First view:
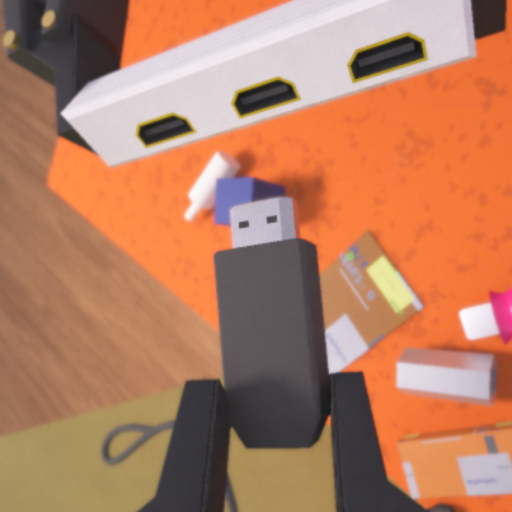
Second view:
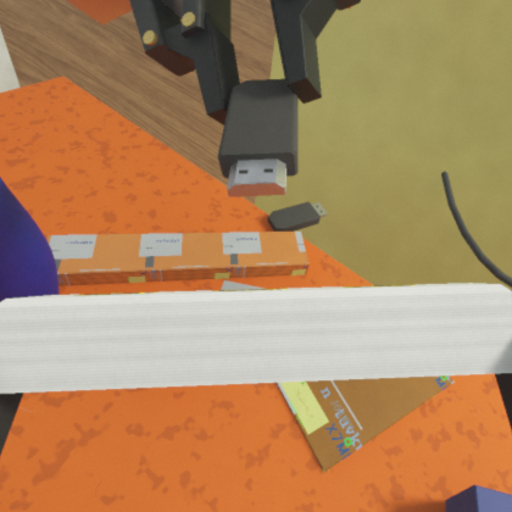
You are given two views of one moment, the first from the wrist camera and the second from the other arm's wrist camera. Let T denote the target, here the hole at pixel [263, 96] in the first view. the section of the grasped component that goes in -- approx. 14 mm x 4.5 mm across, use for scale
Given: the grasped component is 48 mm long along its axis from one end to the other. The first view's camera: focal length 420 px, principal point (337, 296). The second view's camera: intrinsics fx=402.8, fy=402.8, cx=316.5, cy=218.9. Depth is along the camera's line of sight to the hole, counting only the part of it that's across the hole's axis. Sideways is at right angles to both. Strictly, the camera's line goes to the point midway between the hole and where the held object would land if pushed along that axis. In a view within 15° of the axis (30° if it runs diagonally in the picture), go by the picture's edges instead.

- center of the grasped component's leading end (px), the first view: (261, 203)
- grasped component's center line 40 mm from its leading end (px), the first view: (278, 402)
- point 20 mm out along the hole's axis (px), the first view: (241, 151)
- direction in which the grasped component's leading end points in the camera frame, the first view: [-0.10, -0.99, 0.06]
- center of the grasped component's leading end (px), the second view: (256, 189)
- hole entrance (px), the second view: (249, 290)
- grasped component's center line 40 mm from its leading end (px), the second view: (265, 101)
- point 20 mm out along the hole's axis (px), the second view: (249, 195)
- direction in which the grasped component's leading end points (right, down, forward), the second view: [0.03, 0.73, -0.68]
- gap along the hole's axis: 23.4 mm
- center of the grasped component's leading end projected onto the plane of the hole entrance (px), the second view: (256, 288)
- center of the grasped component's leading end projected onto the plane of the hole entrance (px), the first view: (281, 136)
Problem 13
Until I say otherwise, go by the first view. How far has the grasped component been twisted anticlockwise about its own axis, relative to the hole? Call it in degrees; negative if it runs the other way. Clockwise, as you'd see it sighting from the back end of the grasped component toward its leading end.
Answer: -3
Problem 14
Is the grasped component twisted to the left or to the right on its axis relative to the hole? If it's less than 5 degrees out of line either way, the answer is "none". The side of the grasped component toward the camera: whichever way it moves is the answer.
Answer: none
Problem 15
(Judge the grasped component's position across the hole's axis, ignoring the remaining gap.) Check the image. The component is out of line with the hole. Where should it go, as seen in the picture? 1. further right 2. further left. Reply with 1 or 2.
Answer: 2
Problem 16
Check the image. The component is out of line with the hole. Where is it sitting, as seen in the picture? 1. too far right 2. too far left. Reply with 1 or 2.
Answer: 1
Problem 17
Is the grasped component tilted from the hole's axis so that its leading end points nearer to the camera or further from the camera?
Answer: nearer
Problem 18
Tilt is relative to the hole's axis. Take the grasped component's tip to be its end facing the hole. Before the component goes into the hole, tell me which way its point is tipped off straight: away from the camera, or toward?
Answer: Toward
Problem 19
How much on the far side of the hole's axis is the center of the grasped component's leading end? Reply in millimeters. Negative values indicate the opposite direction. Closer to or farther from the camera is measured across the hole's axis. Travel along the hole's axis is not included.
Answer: 7.5
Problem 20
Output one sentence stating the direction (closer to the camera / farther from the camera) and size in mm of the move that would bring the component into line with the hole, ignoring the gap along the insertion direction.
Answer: Move it 7.5 mm closer to the camera.
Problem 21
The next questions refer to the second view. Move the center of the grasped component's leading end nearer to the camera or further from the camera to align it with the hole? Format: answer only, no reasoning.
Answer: nearer
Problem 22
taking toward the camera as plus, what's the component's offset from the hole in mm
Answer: -9.8 mm
